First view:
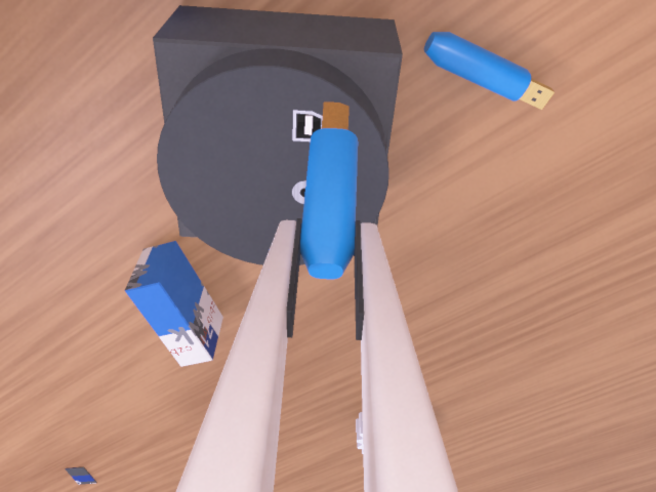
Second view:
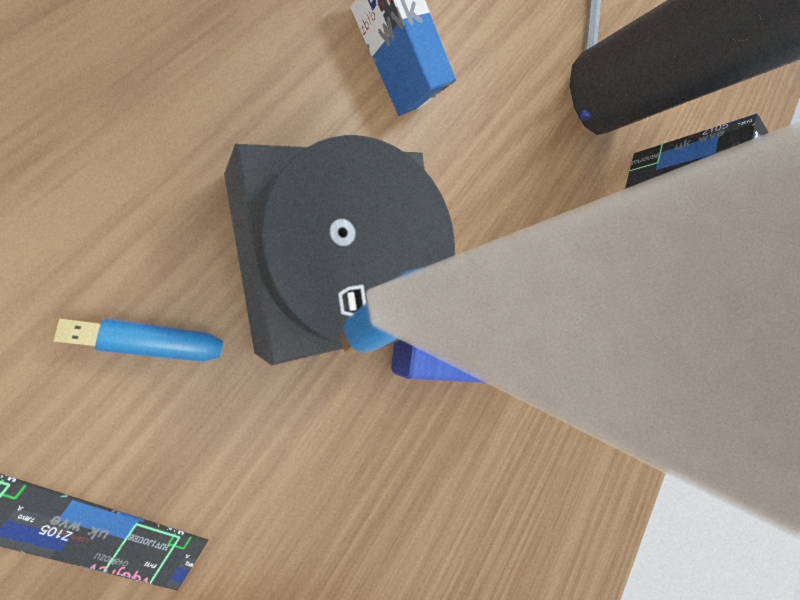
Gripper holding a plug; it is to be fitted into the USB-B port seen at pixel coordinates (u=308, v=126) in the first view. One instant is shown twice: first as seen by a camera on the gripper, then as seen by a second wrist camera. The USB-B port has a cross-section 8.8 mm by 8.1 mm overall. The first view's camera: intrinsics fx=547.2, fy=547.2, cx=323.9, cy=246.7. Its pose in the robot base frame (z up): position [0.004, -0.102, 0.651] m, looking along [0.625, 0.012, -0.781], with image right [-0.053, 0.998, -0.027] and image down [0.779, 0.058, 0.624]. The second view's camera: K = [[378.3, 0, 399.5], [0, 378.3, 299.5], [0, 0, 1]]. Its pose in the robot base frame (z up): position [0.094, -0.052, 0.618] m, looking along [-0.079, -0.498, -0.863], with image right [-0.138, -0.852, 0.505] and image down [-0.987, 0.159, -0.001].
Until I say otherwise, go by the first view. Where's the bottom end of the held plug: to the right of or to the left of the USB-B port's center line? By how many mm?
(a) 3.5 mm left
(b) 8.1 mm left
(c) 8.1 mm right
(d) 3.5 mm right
c

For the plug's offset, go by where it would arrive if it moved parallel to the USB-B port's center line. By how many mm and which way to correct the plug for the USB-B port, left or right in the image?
8.1 mm left

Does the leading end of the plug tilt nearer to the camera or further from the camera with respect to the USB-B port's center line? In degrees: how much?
Nearer, 18 deg

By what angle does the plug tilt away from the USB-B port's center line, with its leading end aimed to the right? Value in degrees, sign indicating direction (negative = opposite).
1

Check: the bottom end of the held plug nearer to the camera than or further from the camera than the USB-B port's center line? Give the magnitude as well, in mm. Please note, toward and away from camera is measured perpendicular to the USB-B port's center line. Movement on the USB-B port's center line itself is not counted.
Nearer, 12.0 mm

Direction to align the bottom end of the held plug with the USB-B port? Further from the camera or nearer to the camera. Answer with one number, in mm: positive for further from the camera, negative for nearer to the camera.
12.0

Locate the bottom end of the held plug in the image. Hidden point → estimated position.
[336, 112]

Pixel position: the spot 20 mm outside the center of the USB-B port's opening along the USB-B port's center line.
[305, 157]

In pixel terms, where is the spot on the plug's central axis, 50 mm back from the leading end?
[326, 258]

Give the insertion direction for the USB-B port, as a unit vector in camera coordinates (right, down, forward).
[0.03, -0.62, 0.78]

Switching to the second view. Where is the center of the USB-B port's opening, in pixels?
[352, 301]

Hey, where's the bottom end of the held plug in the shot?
[351, 341]

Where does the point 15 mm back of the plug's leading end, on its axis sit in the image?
[369, 329]

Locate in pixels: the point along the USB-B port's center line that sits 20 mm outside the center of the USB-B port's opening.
[377, 301]

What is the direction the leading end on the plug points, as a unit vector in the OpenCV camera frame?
[-0.45, 0.32, 0.84]

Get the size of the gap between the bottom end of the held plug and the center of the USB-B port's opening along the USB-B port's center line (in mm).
13.8 mm

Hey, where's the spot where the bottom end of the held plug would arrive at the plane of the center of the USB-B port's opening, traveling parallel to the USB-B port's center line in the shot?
[336, 337]

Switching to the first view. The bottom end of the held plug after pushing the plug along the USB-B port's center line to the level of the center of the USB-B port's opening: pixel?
[336, 93]
